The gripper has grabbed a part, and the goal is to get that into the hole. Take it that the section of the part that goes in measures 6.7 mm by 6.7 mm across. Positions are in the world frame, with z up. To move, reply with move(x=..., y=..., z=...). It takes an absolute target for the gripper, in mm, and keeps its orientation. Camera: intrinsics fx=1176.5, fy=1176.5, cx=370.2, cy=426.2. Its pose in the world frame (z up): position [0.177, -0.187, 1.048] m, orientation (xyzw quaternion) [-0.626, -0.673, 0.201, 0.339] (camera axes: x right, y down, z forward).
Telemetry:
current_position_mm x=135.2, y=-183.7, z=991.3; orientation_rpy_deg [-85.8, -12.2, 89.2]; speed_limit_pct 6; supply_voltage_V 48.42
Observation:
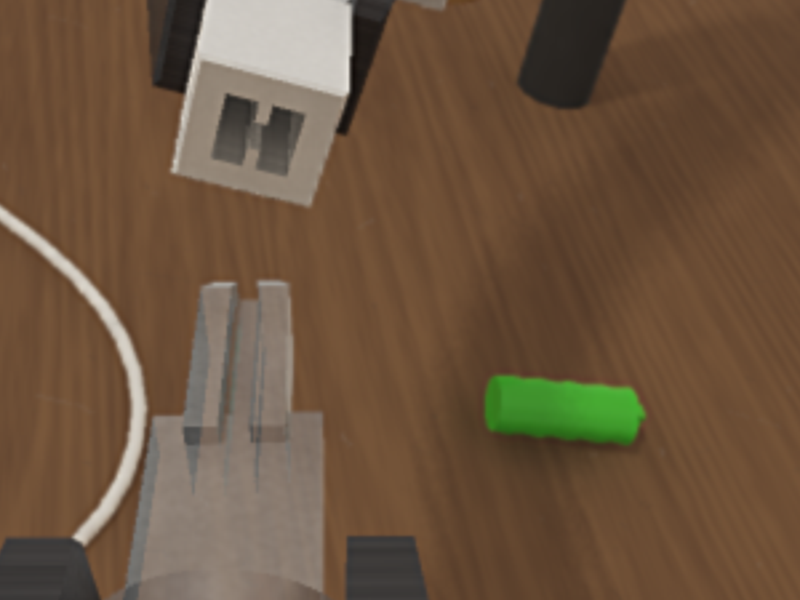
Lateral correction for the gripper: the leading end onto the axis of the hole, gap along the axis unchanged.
move(x=135.0, y=-184.4, z=988.4)
